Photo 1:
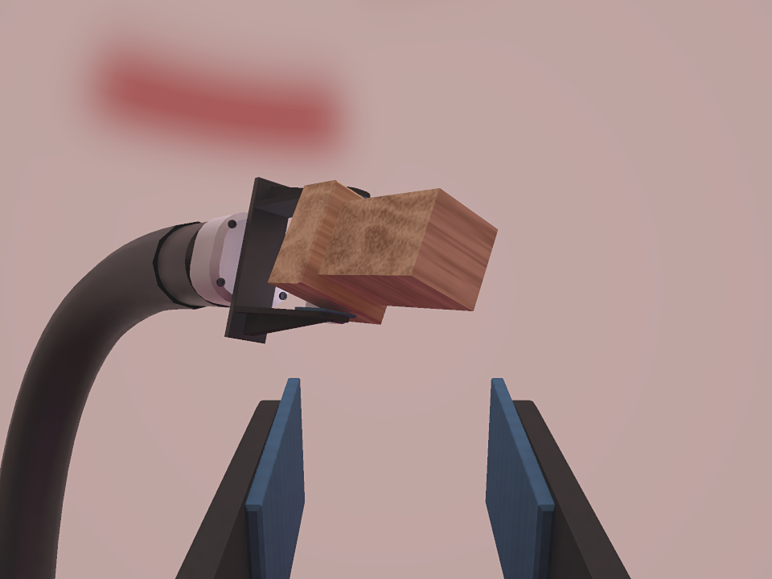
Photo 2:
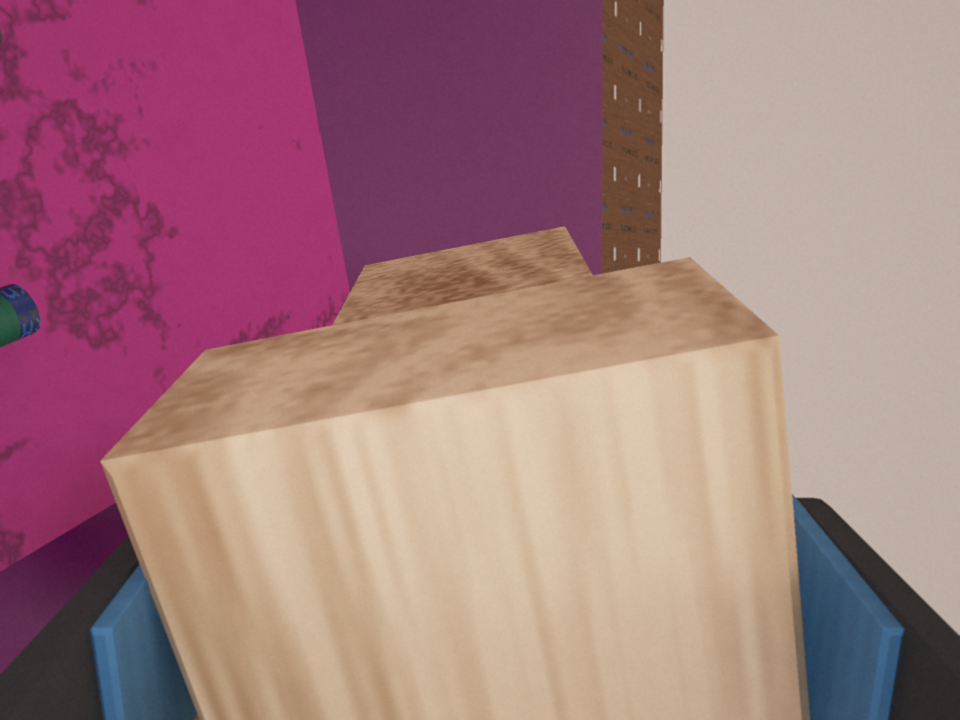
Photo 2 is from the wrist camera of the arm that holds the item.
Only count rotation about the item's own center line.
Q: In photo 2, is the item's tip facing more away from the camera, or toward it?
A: away
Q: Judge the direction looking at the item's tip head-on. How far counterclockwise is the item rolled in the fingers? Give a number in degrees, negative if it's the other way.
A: -11
